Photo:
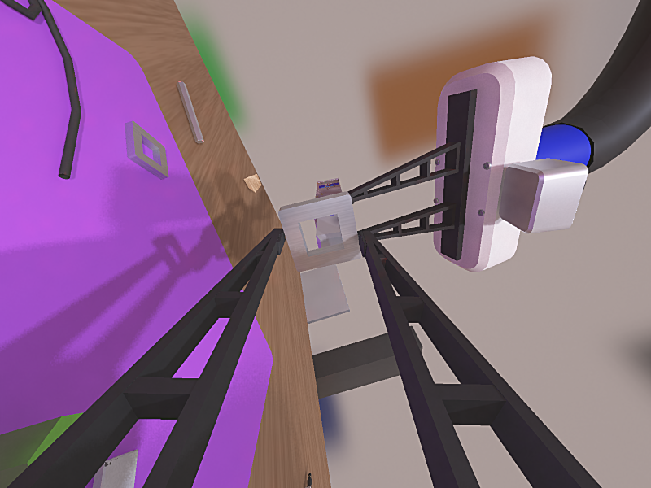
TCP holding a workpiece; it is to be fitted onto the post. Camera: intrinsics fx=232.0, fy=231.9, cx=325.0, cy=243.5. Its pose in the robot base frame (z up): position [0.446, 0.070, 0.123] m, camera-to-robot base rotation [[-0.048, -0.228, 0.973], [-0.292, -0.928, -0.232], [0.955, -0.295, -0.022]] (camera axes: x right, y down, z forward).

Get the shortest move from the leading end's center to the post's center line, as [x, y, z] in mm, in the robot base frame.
[2.9, -14.9, 2.4]

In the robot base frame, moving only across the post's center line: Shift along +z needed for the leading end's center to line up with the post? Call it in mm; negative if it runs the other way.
2.4

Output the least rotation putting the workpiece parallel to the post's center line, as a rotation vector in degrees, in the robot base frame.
[1, -3, 0]

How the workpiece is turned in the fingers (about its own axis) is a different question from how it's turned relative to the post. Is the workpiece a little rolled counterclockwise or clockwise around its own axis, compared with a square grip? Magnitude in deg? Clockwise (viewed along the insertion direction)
counterclockwise, 14.6°

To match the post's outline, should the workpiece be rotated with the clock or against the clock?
with

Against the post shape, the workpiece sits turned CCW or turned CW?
CCW

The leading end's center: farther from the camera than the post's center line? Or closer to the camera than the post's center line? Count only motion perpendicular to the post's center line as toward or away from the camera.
closer

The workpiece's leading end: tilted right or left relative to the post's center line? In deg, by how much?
left, 3.0°

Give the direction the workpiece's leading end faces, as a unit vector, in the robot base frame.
[0.98, 0.21, 0.06]

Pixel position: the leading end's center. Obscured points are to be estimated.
[321, 230]

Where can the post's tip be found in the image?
[333, 248]

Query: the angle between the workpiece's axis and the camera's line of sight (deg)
22.6°

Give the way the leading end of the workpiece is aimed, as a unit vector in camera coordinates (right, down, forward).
[-0.05, -0.43, 0.90]

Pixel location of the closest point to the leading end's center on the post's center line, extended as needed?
[334, 255]

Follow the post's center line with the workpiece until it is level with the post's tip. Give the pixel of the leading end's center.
[321, 224]
